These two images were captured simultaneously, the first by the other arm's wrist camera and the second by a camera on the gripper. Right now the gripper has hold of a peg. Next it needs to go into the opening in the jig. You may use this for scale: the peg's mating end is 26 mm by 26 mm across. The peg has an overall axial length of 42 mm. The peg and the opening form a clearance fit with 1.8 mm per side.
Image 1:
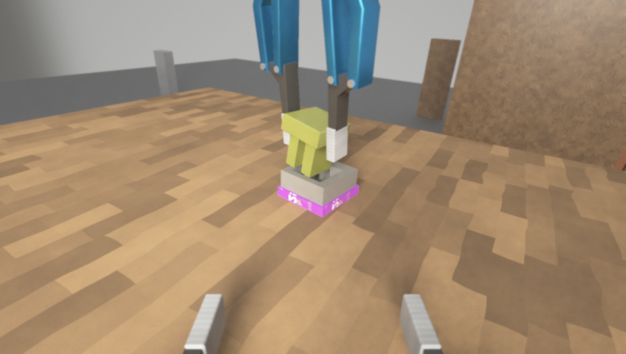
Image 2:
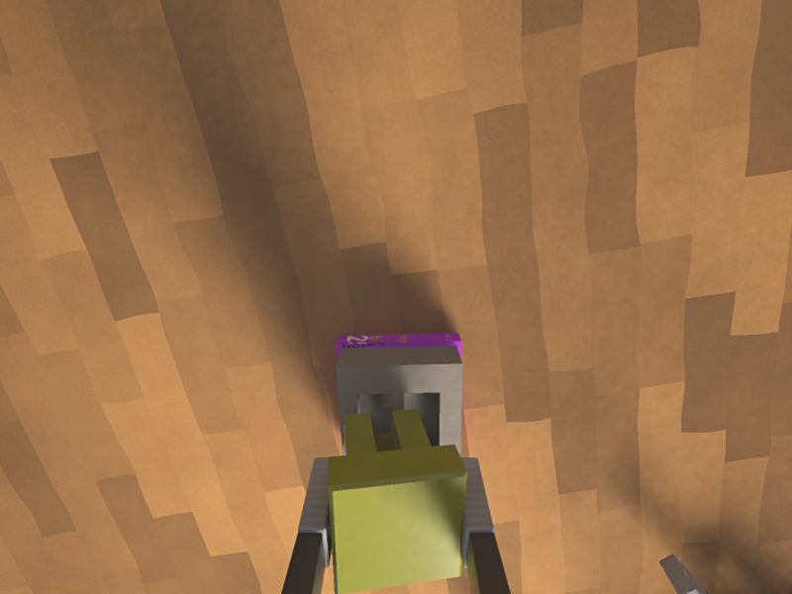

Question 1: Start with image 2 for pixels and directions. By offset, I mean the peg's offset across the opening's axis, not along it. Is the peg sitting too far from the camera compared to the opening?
Yes
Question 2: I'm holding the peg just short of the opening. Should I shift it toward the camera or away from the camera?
I should shift it toward the camera.
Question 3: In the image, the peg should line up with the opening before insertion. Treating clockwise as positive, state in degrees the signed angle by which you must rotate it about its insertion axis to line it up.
-1.5°
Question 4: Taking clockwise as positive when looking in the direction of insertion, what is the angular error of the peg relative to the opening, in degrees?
1.5°
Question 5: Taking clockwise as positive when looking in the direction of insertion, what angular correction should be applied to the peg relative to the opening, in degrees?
-1.5°
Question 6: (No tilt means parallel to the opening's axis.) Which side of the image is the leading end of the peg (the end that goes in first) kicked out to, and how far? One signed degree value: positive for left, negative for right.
9.1°
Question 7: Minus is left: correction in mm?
6.6 mm
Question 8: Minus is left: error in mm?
-6.6 mm
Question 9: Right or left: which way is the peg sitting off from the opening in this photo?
left
